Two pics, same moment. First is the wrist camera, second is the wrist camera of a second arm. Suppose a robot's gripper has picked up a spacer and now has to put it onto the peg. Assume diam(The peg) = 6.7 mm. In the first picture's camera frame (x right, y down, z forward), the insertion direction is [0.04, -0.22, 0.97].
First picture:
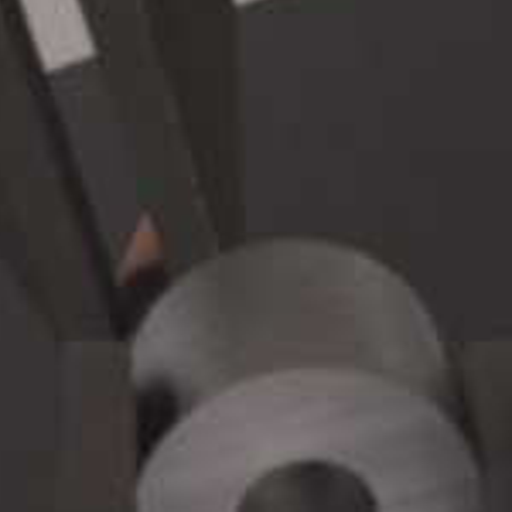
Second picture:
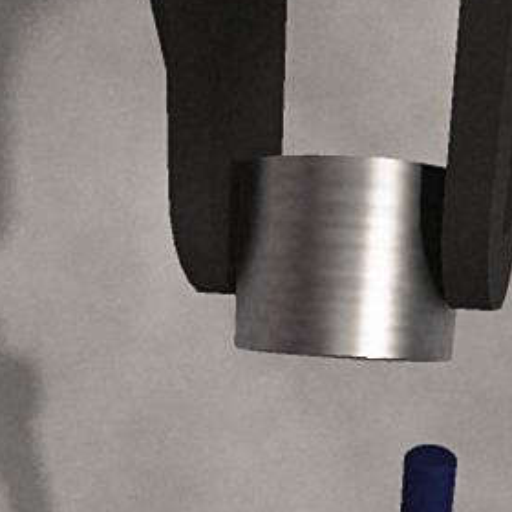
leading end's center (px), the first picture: [283, 378]
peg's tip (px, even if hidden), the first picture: [154, 382]
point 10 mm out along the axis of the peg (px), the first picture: [150, 403]
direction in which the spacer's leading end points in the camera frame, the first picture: [-0.02, -0.56, 0.83]
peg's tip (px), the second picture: [430, 455]
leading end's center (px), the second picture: [342, 353]
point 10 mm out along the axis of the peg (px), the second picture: [437, 381]
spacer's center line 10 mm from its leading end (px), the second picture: [348, 264]
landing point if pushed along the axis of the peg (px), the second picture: [340, 451]
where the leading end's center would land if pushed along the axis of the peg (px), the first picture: [278, 353]
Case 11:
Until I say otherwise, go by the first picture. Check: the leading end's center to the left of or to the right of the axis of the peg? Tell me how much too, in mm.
right, 11.0 mm
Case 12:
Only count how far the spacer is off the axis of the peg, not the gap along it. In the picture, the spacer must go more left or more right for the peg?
More left
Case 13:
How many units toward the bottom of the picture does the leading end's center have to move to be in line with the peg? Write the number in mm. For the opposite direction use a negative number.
2.7
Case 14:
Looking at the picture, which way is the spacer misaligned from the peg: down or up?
Up
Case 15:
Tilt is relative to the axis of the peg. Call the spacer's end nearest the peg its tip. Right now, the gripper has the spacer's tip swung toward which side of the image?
Left
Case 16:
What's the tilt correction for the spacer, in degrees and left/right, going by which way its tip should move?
4° right
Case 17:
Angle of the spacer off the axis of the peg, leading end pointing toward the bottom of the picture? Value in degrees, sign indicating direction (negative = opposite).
-22
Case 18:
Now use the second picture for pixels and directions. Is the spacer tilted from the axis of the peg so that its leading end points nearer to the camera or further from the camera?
nearer
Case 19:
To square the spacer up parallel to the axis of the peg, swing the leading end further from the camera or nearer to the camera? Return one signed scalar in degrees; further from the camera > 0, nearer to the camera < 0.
22
